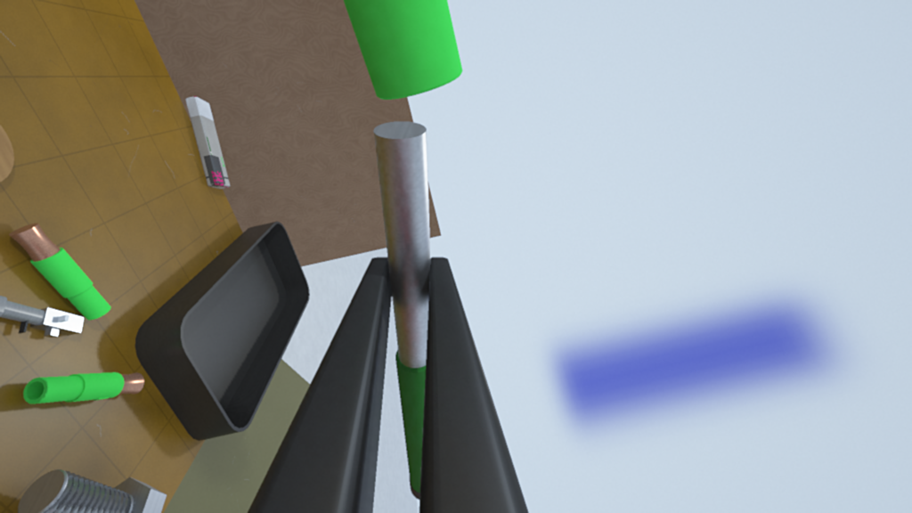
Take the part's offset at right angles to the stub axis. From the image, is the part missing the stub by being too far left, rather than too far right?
No
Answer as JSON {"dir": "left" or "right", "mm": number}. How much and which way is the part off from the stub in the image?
{"dir": "right", "mm": 3.1}
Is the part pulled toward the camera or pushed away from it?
pulled
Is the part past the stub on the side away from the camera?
No
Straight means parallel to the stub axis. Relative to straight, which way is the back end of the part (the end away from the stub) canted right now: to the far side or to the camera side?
Far side
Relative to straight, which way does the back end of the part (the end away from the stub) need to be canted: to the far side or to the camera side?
Camera side
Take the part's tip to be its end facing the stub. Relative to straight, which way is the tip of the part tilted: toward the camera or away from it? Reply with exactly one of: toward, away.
toward
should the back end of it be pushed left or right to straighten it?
right
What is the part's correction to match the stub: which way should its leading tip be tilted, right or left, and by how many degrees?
Left, 15 degrees
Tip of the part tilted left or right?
Right
